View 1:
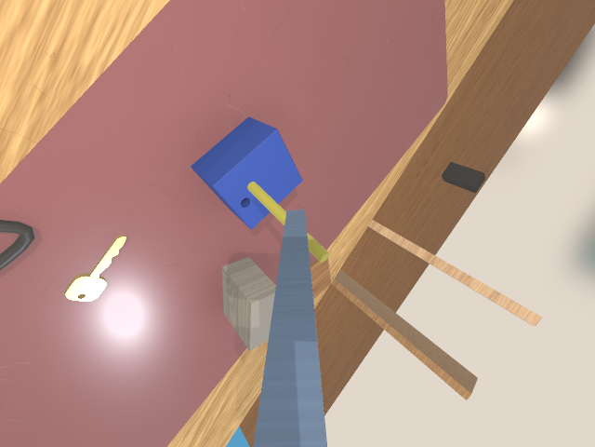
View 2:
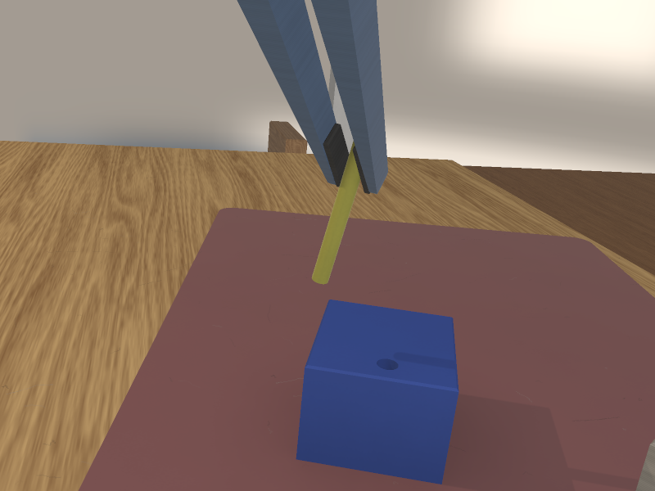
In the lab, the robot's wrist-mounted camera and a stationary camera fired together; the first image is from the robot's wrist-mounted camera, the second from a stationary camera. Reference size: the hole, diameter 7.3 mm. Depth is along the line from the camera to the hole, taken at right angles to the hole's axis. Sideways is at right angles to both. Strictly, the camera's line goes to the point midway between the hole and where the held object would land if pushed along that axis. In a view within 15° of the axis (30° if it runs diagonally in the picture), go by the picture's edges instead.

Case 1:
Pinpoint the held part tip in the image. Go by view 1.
(251, 185)
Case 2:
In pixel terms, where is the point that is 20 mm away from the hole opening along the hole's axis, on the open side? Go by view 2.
(395, 310)
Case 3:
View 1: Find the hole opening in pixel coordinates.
(245, 202)
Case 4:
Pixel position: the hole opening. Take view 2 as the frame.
(387, 364)
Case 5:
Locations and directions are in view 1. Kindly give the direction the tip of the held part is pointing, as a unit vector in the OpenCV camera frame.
[-0.63, -0.60, 0.49]
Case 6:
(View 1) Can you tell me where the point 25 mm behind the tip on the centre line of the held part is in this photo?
(278, 211)
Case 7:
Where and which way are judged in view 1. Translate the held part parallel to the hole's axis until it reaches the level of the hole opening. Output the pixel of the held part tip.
(231, 170)
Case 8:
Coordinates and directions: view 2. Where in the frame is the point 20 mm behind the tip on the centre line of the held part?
(336, 226)
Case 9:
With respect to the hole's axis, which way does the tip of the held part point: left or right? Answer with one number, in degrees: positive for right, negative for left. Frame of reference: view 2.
-11
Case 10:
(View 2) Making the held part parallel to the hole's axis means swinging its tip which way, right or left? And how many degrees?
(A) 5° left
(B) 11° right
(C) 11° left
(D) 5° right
B
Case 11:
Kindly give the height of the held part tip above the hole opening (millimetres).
24.5
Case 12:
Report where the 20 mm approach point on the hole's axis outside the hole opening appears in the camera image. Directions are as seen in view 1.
(261, 215)
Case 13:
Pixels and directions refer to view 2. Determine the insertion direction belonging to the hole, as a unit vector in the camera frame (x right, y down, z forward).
[-0.09, 0.94, 0.33]
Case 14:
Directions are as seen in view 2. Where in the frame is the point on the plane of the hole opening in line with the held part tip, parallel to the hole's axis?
(313, 344)
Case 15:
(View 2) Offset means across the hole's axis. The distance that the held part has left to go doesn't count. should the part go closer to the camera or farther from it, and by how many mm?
closer to the camera, 7.0 mm
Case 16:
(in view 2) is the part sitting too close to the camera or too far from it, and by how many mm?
too far from the camera, 7.0 mm
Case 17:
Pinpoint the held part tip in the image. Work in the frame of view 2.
(319, 279)
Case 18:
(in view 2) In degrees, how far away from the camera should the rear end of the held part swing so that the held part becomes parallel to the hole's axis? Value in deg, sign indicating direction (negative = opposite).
+4
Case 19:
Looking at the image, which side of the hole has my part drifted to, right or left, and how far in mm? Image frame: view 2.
Left, 25.8 mm
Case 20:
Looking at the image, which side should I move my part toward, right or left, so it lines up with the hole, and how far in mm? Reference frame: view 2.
Right, 25.8 mm
